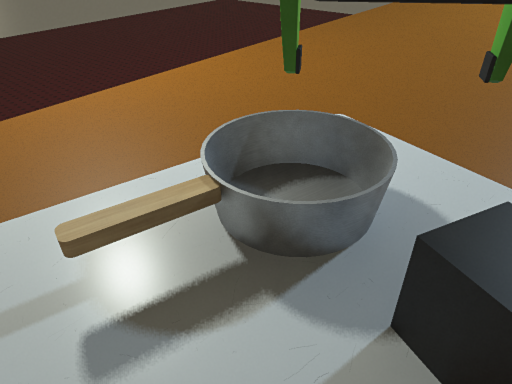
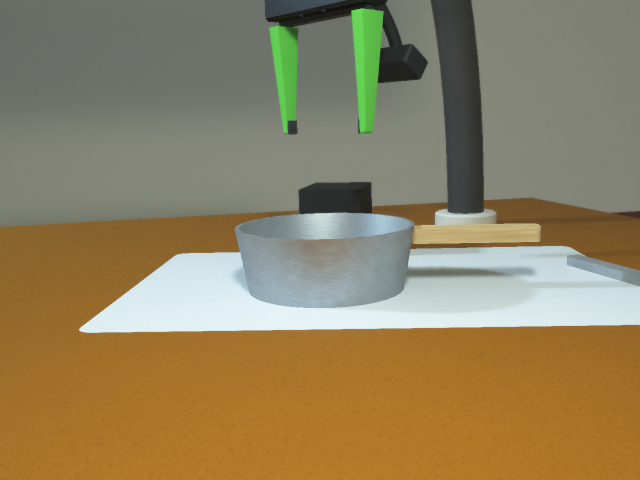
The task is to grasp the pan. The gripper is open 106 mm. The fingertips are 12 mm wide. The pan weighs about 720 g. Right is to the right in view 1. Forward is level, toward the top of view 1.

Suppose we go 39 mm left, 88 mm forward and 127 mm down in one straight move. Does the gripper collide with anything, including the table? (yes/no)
yes
